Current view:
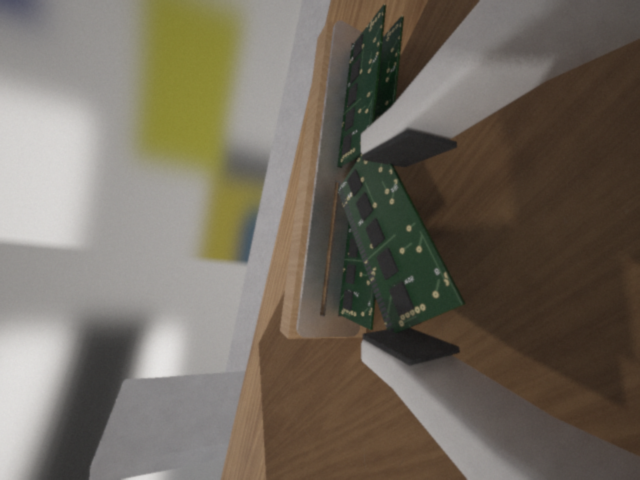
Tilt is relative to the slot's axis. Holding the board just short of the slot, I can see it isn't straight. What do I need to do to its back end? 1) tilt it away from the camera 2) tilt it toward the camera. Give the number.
2

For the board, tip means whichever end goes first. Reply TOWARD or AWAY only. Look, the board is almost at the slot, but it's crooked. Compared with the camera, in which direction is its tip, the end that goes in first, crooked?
TOWARD

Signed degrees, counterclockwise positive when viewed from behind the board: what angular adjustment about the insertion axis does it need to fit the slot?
-7

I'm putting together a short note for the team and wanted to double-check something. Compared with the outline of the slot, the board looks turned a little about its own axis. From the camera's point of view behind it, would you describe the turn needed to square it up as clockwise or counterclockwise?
Clockwise

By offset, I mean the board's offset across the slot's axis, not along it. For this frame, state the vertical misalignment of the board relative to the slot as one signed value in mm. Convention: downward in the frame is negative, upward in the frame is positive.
-2.1 mm

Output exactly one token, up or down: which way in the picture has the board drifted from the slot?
down

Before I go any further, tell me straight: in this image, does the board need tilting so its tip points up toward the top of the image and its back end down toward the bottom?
Yes

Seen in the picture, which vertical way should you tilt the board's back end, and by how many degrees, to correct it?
Down, 31°
